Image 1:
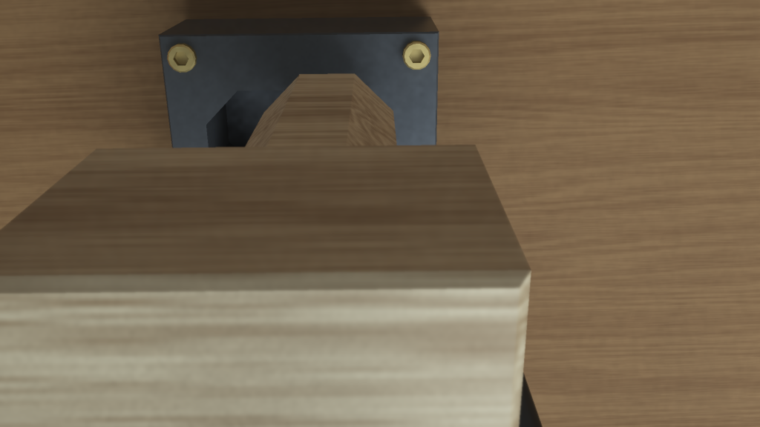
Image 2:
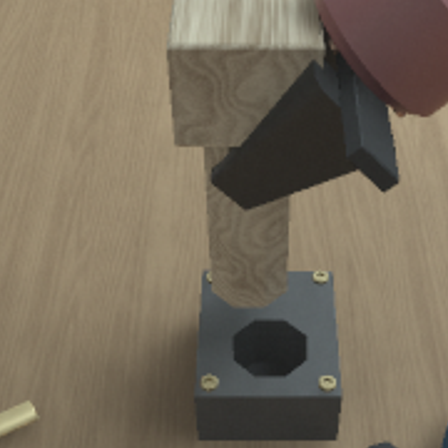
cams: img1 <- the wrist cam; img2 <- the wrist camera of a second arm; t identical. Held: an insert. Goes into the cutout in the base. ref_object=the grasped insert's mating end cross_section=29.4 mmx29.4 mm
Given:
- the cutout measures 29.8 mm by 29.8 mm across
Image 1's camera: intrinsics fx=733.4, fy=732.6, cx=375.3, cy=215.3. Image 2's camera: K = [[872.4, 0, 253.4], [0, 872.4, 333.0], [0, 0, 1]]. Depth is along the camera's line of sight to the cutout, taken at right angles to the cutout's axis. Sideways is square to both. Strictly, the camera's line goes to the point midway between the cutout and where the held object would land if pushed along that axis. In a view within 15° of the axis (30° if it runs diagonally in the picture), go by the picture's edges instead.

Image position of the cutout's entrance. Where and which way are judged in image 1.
(265, 147)
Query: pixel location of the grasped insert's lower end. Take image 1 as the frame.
(329, 137)
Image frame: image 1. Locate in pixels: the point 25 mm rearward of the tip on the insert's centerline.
(322, 172)
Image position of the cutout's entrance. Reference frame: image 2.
(269, 347)
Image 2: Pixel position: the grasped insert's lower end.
(249, 280)
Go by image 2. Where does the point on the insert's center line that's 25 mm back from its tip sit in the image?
(248, 232)
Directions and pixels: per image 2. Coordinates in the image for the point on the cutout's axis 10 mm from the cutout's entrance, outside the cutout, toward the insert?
(270, 330)
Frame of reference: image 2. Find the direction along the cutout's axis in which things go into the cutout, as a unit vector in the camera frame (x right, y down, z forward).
[0.00, 0.67, 0.74]
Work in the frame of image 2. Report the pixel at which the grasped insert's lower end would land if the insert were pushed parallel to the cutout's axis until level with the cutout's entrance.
(249, 314)
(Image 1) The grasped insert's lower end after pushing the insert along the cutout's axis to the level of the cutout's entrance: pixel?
(333, 115)
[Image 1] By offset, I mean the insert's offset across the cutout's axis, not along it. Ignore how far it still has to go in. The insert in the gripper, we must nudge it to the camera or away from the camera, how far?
Away from the camera, 14.0 mm.
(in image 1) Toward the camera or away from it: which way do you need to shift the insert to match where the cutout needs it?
Away
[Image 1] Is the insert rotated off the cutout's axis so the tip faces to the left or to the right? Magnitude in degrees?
0 degrees
